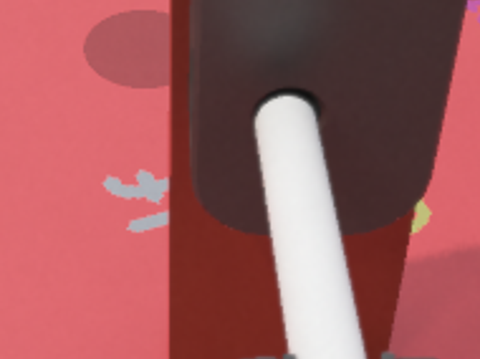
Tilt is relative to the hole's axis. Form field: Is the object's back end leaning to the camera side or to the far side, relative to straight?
The back end leans 11.3° to the camera side.

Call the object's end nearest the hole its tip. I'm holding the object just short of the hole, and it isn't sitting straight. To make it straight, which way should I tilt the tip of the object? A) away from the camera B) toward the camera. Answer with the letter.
B

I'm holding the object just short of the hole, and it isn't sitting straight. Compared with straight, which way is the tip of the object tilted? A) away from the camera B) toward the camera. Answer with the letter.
A

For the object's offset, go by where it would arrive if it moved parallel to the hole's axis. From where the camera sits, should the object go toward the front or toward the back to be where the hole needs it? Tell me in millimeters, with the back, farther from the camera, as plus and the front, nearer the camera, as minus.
+3.8 mm

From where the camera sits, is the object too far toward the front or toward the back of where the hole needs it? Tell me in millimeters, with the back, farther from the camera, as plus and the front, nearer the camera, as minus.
-3.8 mm

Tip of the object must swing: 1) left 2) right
2

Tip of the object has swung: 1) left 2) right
1
